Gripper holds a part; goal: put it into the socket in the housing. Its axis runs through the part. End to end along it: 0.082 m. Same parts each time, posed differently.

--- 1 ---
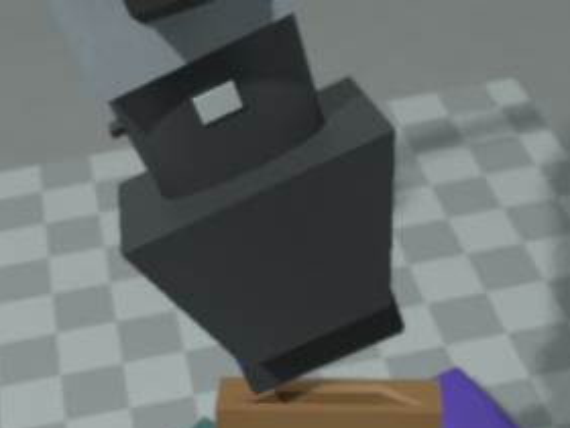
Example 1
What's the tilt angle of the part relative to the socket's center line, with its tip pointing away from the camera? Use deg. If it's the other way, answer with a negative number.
0

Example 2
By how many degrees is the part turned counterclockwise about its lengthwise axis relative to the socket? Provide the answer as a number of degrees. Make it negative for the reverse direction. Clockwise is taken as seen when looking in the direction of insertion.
13

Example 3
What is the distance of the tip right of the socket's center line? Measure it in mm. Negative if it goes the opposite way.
0
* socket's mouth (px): [328, 394]

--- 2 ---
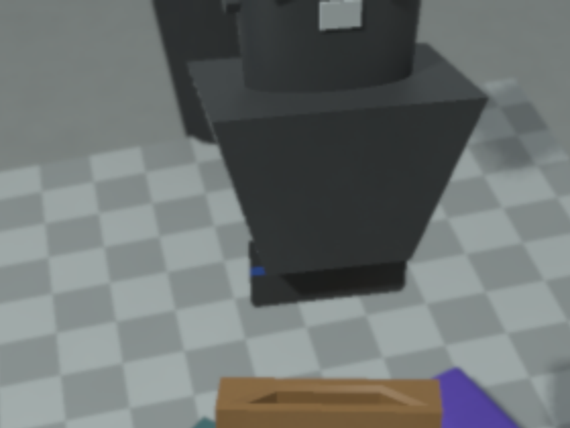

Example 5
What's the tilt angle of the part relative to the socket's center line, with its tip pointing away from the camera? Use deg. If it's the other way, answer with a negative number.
-1

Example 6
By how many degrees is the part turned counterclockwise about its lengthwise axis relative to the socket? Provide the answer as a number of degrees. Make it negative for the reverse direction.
14

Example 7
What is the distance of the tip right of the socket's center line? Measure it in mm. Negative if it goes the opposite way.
0
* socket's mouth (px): [328, 394]

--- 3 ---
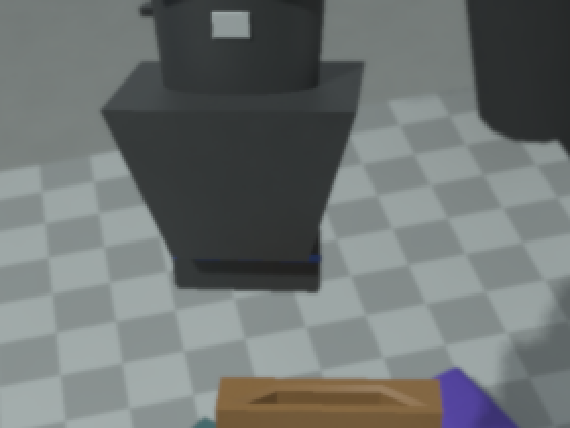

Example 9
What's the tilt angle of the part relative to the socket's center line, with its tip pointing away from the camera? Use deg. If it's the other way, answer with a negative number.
-3

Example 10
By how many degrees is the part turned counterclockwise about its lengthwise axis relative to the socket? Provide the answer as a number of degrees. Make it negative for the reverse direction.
-3

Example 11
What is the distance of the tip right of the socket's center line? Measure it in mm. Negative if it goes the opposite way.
-15
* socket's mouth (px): [328, 394]

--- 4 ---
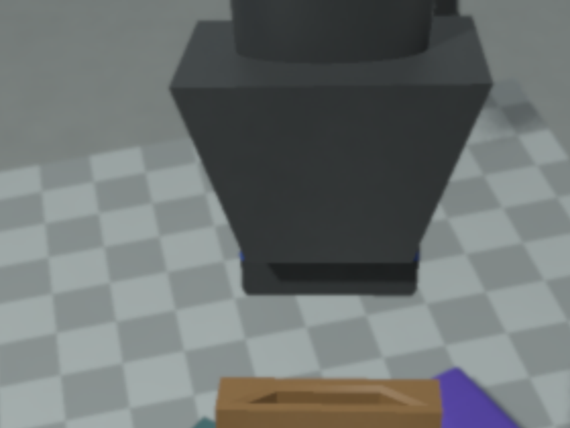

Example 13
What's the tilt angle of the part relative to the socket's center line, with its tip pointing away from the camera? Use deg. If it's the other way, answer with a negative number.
0

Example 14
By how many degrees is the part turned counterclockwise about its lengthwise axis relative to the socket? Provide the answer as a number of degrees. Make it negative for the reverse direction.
0

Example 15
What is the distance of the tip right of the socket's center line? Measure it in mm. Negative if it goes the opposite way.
0
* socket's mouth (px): [328, 394]

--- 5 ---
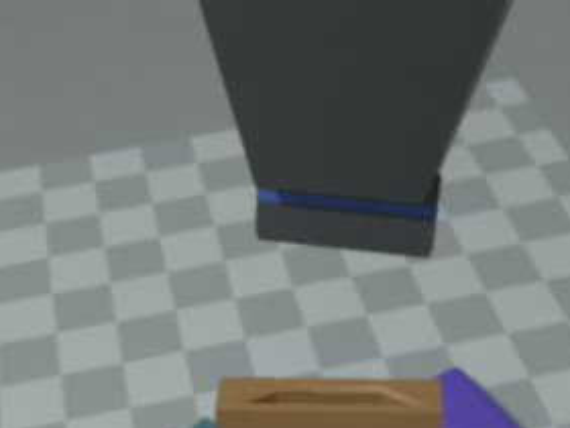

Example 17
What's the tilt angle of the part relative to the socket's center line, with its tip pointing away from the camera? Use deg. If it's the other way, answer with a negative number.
-12

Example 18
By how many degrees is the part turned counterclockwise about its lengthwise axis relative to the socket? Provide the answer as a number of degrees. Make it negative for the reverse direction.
-11

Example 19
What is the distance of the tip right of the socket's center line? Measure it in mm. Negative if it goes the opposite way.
2
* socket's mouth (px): [328, 394]

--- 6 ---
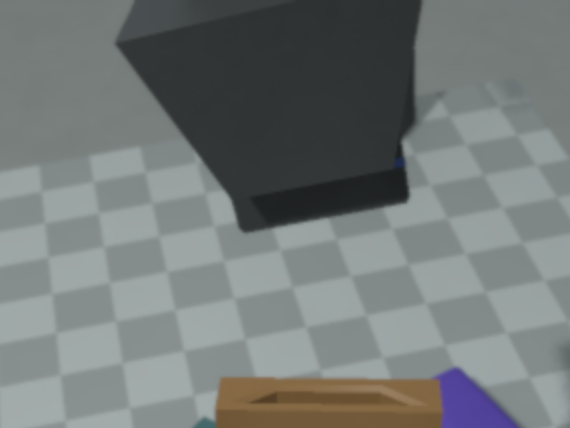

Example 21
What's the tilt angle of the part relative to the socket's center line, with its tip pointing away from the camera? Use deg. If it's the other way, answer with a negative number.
3

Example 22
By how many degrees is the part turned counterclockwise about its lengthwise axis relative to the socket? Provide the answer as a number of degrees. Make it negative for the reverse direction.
0

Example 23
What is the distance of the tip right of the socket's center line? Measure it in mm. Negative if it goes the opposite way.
-1
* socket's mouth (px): [328, 394]

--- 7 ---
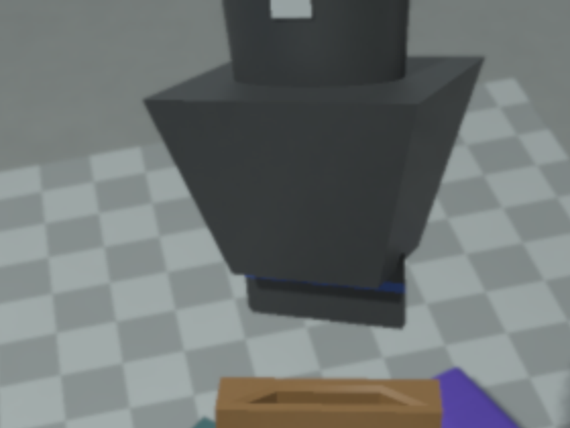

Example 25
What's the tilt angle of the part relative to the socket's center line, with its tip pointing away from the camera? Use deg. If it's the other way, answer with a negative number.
-7

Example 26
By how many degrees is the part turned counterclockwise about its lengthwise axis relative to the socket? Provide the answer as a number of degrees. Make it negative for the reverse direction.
-22

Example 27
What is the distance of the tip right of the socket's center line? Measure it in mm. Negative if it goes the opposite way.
0
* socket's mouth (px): [328, 394]

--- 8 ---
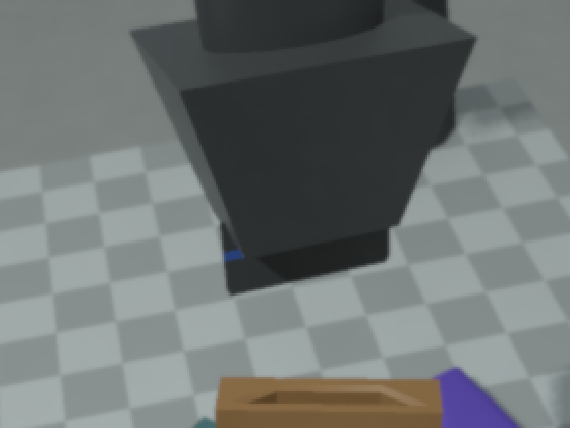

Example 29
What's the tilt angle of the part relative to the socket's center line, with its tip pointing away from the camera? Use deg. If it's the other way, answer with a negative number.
0

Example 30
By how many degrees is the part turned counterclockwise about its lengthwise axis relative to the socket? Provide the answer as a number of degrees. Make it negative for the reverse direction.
22

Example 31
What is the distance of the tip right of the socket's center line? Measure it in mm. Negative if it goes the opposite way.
-4
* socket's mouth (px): [328, 394]
